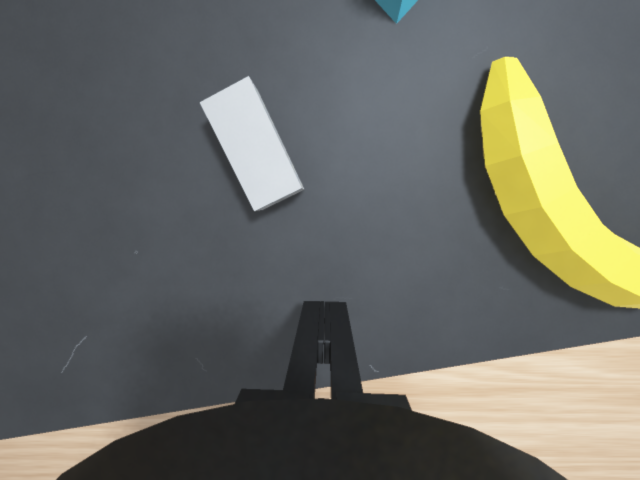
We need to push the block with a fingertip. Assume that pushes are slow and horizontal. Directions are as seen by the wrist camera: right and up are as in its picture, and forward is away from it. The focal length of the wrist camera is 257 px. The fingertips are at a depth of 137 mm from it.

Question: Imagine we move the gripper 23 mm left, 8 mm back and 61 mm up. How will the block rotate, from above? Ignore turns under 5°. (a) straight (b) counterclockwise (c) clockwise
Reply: a
